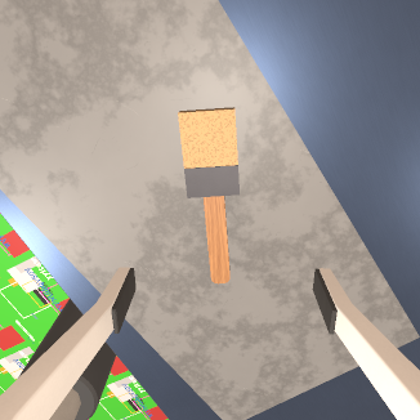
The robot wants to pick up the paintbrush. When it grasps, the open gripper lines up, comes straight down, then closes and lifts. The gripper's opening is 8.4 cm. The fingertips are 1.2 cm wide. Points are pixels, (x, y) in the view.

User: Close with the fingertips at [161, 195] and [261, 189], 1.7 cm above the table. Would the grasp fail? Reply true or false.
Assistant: true
